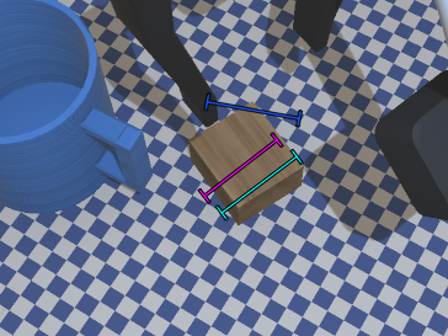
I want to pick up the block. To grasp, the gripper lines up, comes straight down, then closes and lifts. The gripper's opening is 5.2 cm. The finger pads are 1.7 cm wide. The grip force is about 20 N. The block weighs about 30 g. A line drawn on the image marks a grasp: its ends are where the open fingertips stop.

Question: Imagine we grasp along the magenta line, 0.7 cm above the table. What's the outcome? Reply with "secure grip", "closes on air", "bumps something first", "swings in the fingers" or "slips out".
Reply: secure grip
